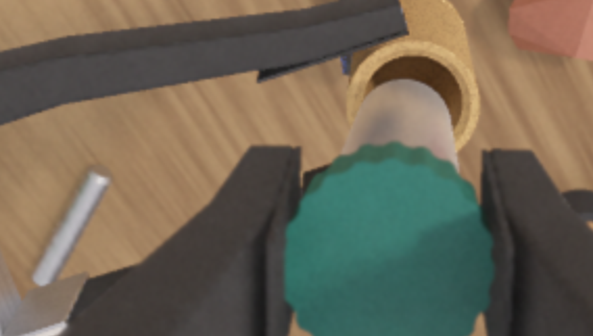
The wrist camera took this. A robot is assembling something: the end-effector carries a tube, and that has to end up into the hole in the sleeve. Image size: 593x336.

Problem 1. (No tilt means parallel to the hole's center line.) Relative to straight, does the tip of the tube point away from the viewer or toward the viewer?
away
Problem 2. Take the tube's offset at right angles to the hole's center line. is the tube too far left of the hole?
yes
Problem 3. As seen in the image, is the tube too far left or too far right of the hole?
Too far left
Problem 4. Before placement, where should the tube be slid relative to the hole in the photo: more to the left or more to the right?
It should be slid more to the right.
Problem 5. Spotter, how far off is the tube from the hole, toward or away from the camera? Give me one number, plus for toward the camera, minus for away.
-1.2 mm
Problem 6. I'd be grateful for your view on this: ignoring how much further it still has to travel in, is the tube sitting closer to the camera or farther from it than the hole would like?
farther
